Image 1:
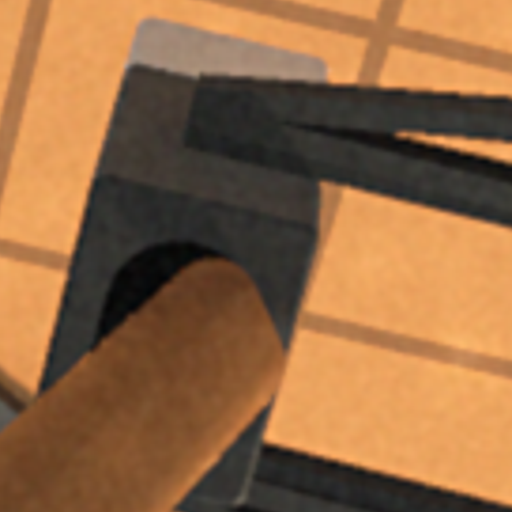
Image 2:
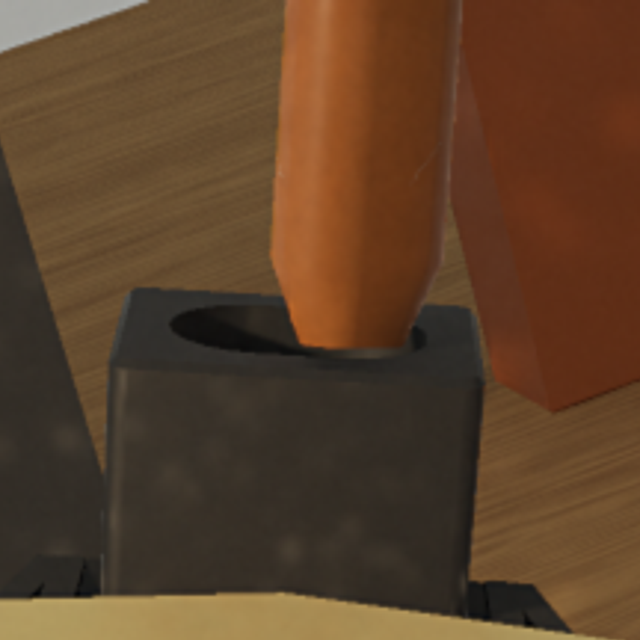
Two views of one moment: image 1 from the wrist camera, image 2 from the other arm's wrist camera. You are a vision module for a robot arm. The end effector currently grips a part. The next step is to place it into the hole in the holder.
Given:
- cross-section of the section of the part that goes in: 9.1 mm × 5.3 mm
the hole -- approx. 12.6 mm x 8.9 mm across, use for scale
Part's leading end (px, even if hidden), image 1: (240, 321)
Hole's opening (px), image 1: (168, 344)
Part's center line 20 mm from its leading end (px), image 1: (170, 390)
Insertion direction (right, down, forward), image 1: [0.17, -0.40, 0.90]
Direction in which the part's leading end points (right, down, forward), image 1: [0.33, -0.35, 0.88]
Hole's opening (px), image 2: (299, 331)
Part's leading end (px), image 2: (351, 344)
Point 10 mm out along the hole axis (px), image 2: (311, 124)
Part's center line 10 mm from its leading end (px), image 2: (366, 128)
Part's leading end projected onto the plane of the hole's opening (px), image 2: (351, 355)
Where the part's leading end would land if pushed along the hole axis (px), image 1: (240, 319)

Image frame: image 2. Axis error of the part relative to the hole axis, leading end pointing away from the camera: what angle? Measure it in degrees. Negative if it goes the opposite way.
-10

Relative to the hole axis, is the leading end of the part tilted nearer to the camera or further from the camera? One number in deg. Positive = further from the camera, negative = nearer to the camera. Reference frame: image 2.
-10

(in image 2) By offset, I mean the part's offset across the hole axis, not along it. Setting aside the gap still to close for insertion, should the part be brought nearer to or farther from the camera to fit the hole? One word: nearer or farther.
farther

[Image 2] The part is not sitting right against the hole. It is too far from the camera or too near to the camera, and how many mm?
Too near to the camera, by 3.7 mm.

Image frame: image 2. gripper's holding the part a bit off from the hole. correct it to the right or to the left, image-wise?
to the left

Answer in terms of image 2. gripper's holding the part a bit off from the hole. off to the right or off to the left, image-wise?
to the right

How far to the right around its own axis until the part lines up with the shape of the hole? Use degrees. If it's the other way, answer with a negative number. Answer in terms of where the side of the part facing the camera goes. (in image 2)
-41

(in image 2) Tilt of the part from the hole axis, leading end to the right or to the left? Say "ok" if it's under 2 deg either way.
ok
